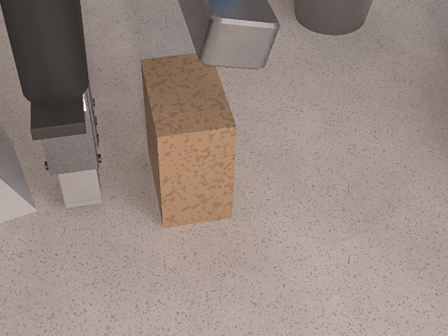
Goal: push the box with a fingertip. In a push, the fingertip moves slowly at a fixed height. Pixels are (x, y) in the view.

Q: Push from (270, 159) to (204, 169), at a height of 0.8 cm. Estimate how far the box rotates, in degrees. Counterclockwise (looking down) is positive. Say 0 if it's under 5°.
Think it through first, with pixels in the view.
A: In the view, it goes mostly left.
The center of mass is at (186, 139). Projected to the push's height, it's at (187, 171).
The push's line passes through the center of mass.
Pushing left, through the center of mass, slides it with almost no turn.
Answer: 0
